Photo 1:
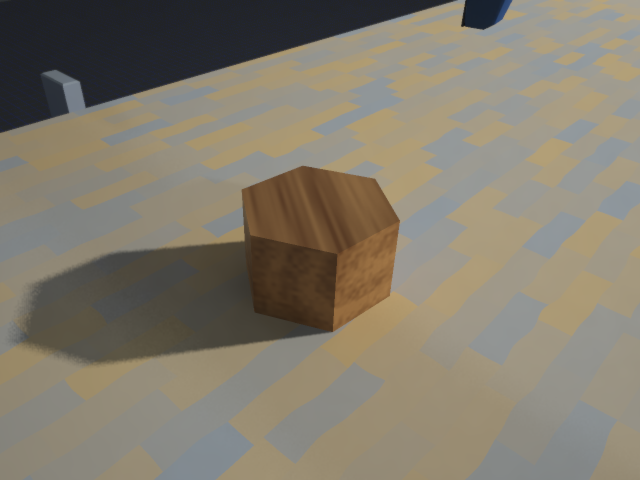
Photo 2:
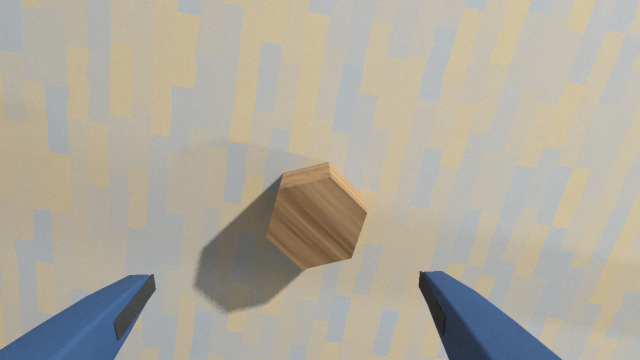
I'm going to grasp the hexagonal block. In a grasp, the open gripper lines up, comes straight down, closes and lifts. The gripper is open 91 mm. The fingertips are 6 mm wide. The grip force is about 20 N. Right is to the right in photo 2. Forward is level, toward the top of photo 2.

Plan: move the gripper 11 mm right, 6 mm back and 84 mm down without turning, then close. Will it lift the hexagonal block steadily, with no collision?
Yes

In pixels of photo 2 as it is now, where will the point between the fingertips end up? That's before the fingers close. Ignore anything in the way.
(318, 208)

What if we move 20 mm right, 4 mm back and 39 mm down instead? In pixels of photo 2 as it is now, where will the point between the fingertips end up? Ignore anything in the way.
(338, 238)

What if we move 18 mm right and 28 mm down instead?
(335, 243)
